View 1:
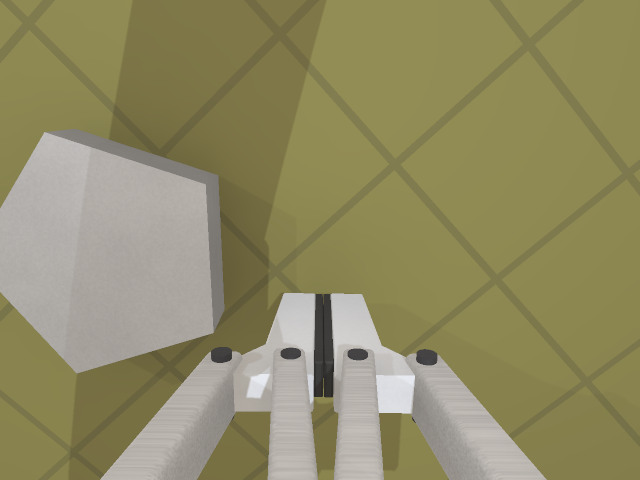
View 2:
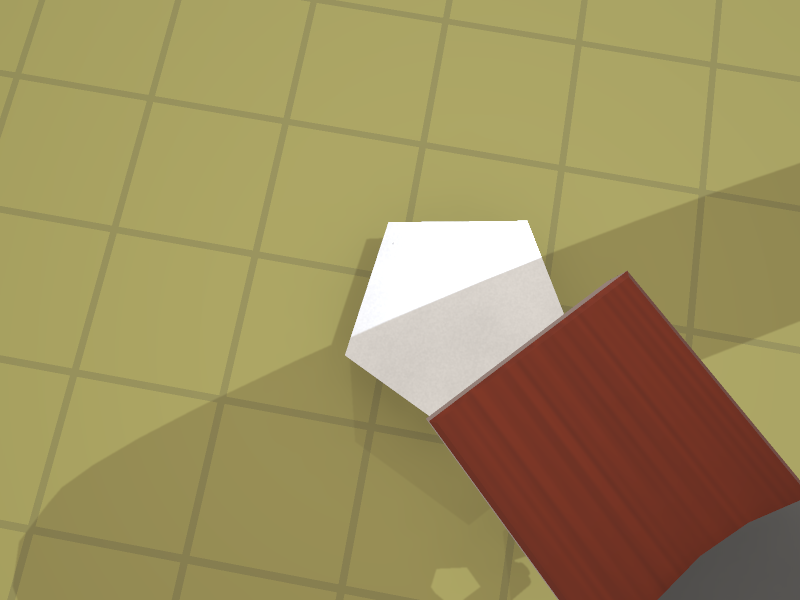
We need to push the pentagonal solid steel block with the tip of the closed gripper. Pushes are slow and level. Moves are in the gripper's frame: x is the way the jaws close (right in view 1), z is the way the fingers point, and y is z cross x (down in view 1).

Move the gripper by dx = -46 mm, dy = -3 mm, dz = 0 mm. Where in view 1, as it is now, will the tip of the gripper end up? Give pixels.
(171, 296)

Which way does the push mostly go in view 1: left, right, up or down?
left

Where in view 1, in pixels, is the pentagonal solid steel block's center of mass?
(114, 252)

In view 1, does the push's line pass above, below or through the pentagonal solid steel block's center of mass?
Below it

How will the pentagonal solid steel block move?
It slides, and turns clockwise by about 20° (seen from above).

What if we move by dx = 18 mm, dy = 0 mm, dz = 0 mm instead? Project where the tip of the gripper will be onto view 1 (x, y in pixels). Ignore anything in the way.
(382, 308)

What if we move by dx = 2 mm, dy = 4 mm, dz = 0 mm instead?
(329, 320)

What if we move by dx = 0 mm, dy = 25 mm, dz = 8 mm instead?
(321, 367)
